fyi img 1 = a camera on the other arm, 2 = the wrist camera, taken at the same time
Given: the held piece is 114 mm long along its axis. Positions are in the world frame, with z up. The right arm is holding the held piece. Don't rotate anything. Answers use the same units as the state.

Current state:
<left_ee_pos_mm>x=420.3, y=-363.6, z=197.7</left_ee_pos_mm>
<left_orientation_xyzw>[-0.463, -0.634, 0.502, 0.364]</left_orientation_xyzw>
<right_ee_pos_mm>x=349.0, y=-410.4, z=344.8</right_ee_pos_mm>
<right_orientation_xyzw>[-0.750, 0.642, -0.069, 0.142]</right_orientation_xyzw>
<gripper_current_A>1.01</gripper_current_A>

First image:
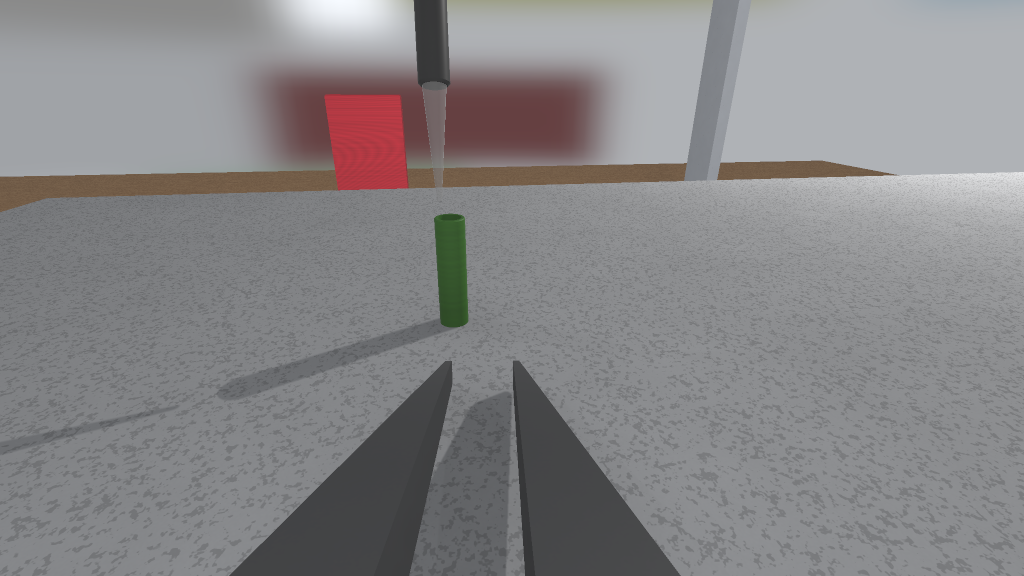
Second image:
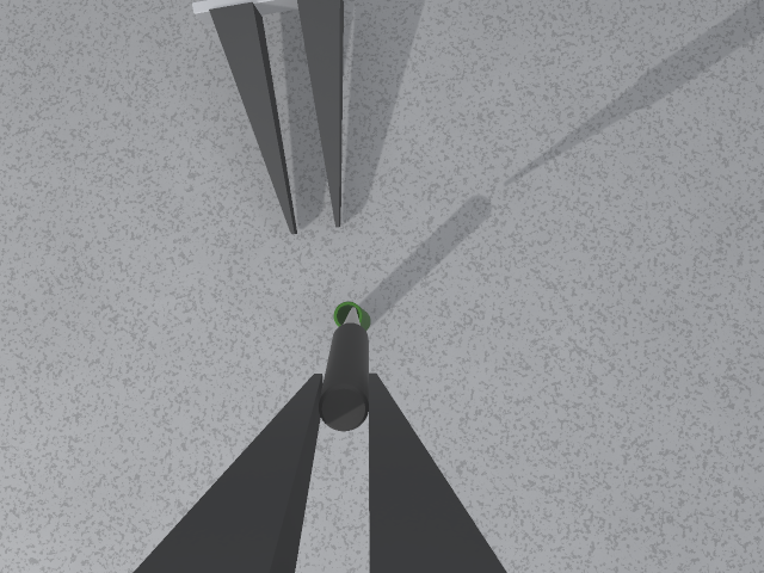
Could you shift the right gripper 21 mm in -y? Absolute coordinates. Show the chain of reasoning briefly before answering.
Now at x=349.0, y=-410.4, z=344.8
Move by x=0.0, y=-21.0, z=0.0
x: 349.0 + 0.0 = 349.0
y: -410.4 - 21.0 = -431.4
z: 344.8 + 0.0 = 344.8
So: x=349.0, y=-431.4, z=344.8
